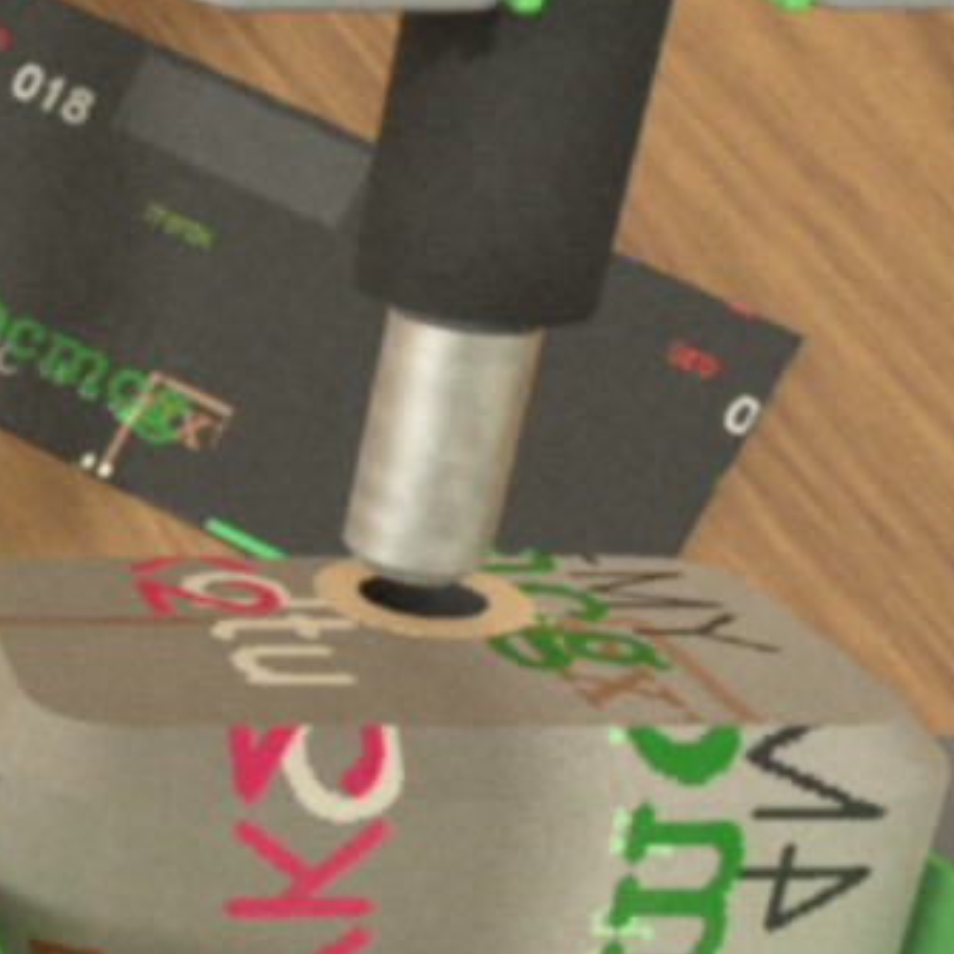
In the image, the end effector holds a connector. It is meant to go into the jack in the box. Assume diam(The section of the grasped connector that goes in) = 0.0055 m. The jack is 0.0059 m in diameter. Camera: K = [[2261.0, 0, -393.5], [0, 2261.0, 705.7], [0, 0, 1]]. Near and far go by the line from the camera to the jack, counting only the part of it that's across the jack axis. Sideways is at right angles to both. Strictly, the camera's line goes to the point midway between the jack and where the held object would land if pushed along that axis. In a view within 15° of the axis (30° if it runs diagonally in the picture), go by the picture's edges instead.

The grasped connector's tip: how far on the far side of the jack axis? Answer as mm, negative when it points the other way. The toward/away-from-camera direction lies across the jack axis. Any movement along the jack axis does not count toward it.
-15
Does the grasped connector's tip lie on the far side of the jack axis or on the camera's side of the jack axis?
Camera's side
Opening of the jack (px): [422, 596]
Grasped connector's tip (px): [411, 566]
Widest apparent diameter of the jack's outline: 134 px
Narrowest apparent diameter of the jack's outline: 44 px
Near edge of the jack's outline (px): [418, 618]
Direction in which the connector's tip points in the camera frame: [-0.05, 0.90, 0.43]
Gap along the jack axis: 7 mm
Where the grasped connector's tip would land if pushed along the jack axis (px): [386, 716]
